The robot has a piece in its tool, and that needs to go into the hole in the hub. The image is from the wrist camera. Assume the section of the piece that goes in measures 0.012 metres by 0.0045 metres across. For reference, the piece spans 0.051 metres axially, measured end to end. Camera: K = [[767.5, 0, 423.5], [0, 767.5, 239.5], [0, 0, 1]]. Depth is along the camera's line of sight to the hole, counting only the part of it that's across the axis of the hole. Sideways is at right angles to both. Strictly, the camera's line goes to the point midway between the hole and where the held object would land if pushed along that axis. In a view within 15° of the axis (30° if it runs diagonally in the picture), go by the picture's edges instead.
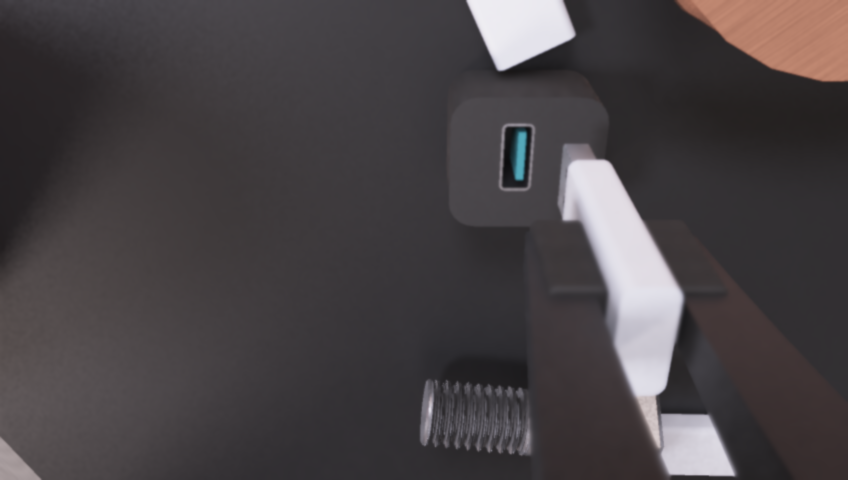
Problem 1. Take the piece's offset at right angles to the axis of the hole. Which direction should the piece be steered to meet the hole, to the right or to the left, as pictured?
It should be steered to the left.

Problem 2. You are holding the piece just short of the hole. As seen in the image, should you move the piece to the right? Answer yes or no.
No

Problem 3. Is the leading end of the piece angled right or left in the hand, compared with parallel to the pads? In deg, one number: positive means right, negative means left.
0

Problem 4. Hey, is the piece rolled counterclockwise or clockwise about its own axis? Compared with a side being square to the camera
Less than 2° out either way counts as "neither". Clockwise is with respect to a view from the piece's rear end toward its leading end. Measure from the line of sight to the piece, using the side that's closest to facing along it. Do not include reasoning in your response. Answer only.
Clockwise

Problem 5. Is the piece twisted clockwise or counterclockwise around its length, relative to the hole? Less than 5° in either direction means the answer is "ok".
ok

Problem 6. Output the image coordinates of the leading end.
(573, 174)

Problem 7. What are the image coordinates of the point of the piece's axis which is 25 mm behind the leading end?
(601, 242)

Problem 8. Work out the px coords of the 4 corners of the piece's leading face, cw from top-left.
(563, 143), (589, 143), (582, 205), (557, 205)

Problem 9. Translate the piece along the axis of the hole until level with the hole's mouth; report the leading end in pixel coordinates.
(564, 155)
